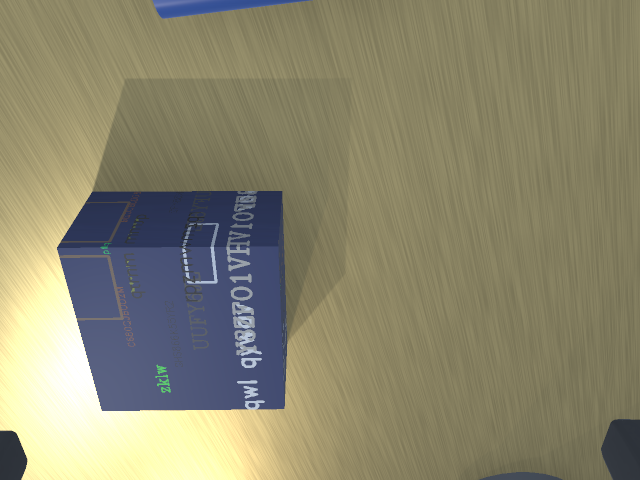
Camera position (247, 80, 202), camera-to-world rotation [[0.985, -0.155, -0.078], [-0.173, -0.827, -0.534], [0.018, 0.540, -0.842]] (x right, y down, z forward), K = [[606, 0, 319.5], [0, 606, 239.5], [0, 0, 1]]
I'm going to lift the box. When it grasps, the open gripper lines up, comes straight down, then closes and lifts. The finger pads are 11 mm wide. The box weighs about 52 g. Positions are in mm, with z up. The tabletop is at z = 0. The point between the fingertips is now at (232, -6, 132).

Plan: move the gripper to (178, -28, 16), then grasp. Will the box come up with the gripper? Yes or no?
Yes

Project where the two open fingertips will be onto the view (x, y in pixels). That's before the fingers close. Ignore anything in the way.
(34, 240) and (315, 236)

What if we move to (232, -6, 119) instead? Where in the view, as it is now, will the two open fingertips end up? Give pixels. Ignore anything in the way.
(50, 388) and (576, 378)

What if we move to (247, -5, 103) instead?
(141, 321) and (621, 313)

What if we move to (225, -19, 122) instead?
(37, 450) and (542, 440)

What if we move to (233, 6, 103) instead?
(56, 292) and (552, 284)
